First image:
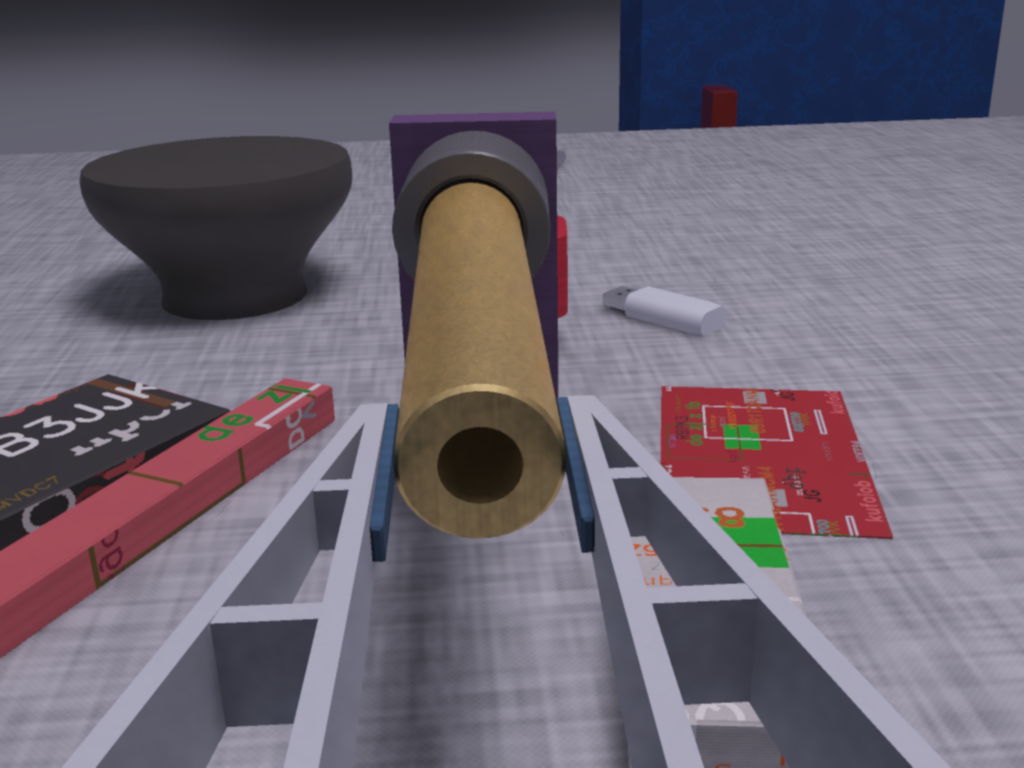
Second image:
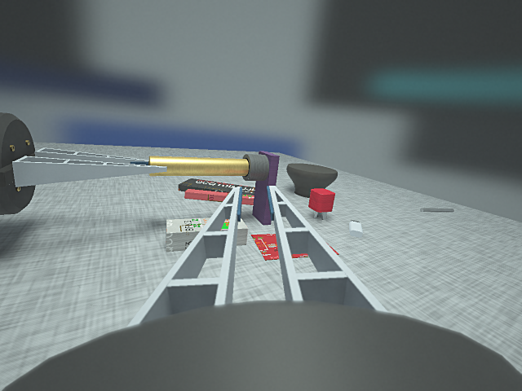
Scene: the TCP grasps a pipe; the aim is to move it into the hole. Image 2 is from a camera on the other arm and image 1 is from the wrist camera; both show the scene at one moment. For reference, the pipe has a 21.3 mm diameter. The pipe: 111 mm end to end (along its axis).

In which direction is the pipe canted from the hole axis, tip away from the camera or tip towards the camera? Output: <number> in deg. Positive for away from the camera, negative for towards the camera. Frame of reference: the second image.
3

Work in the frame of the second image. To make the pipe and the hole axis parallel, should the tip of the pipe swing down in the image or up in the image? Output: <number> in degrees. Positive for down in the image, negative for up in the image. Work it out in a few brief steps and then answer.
Tip at [245, 167]
50 mm back along its center line: [206, 166]
If it were straight, that would be at [205, 166]
The difference has a component of 0.4 px down in the image
At about 0.85 px/mm, that's 0.4 / 0.85 = 0.5 mm
Its rear end leans asin(0.5 / 50) = 1° that way, so its tip points up in the image
Answer: 1
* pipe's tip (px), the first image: [471, 232]
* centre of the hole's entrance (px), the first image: [471, 231]
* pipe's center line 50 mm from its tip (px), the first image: [474, 306]
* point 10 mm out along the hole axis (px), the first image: [469, 243]
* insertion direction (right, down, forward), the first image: [0.01, -0.39, 0.92]
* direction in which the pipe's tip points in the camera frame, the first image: [-0.04, -0.39, 0.92]
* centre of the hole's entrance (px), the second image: [245, 167]
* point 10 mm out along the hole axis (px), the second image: [238, 167]
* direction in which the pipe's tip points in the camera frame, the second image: [0.88, -0.02, 0.47]
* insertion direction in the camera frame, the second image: [0.90, 0.00, 0.43]
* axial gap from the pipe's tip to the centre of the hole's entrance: 0.7 mm
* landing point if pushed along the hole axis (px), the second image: [245, 167]
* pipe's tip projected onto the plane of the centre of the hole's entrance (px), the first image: [471, 231]

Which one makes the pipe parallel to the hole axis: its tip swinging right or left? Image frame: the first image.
right

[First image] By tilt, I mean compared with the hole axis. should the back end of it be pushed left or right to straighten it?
left
